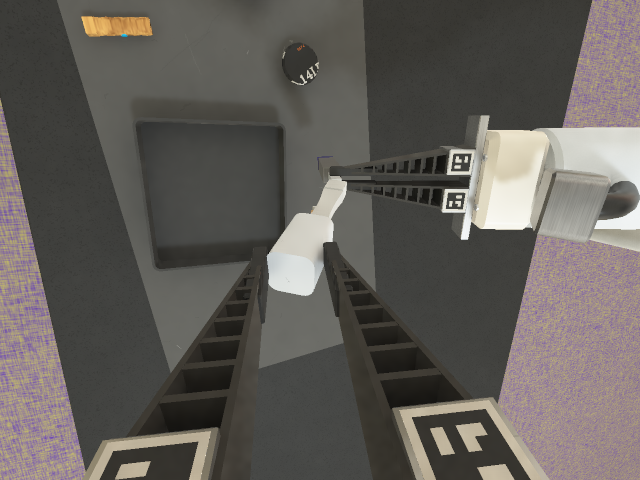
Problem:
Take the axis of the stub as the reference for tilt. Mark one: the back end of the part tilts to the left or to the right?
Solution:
left

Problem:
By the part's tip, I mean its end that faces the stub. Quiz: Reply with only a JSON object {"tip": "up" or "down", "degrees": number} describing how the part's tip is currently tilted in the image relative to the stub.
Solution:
{"tip": "up", "degrees": 10.1}

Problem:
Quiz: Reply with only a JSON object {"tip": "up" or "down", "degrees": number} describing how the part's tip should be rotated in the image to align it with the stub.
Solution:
{"tip": "down", "degrees": 10.1}

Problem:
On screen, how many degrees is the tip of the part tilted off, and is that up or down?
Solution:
10.1°, up

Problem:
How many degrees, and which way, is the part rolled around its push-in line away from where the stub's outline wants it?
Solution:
5.4° clockwise.

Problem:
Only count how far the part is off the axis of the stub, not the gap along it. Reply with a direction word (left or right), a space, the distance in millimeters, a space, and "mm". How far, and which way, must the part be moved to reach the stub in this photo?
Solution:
right 2 mm

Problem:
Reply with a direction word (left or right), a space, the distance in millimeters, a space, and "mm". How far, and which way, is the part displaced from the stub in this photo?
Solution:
left 2 mm

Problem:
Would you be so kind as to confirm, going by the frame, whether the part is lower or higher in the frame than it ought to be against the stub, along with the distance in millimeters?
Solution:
Higher, 2 mm
